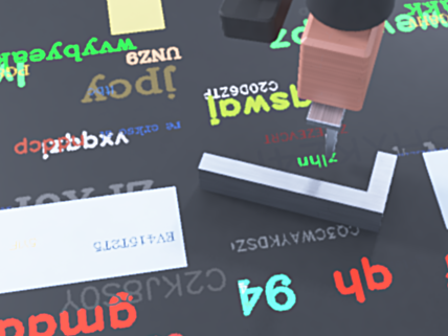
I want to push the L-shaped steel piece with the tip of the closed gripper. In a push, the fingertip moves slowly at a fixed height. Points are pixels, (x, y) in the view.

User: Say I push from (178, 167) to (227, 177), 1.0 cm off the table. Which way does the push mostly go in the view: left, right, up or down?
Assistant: right

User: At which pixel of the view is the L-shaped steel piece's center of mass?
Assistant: (310, 190)

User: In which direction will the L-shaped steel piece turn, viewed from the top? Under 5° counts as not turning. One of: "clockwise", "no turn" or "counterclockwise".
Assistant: no turn
